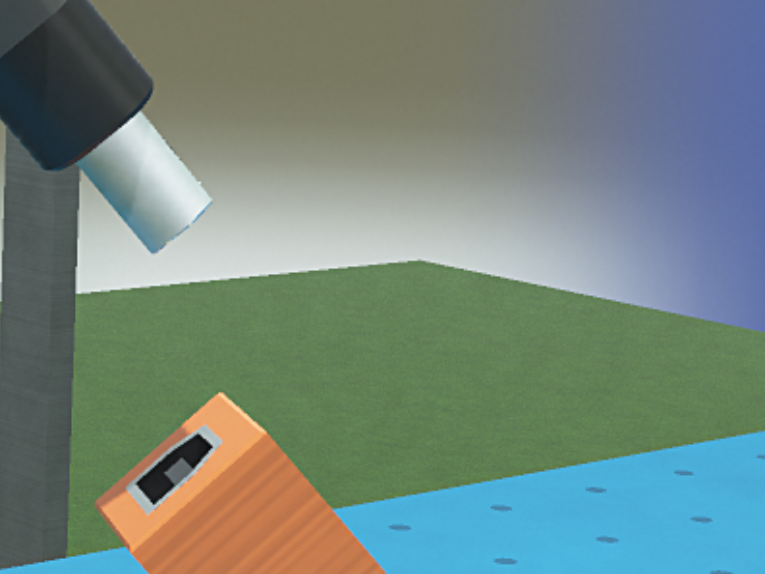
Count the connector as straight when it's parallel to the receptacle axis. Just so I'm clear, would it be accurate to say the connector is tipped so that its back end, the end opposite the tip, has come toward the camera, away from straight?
Yes
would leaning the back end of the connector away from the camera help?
yes
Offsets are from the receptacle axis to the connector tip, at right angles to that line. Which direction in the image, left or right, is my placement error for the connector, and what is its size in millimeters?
Right, 14.9 mm
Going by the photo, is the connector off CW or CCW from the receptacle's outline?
It's off 6.1° CW.
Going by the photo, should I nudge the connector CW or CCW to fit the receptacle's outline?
Nudge it 6.1° CCW.
